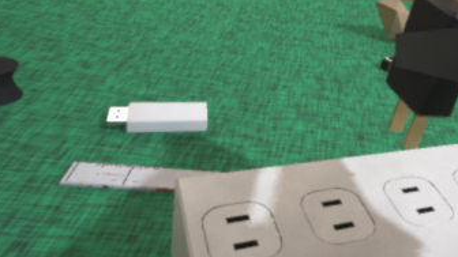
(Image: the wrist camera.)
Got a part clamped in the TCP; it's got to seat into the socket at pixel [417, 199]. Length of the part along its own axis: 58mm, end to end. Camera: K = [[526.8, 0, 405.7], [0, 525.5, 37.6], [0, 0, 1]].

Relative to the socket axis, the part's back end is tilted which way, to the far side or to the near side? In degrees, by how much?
Far side, 5 degrees

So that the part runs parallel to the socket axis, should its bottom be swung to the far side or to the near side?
Far side

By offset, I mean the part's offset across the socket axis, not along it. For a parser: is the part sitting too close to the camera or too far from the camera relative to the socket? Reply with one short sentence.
It is too far from the camera.

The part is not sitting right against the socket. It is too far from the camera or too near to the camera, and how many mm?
Too far from the camera, by 3.1 mm.

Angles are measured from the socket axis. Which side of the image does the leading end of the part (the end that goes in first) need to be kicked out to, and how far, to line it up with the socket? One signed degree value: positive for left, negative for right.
-7°

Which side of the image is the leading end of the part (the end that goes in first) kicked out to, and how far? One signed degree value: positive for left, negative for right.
7°
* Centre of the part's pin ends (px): (401, 138)
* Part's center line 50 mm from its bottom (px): (445, 23)
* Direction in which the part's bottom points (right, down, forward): [-0.32, 0.91, 0.27]
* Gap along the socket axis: 23.5 mm
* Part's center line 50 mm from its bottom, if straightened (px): (429, 21)
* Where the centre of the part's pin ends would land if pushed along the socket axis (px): (390, 187)
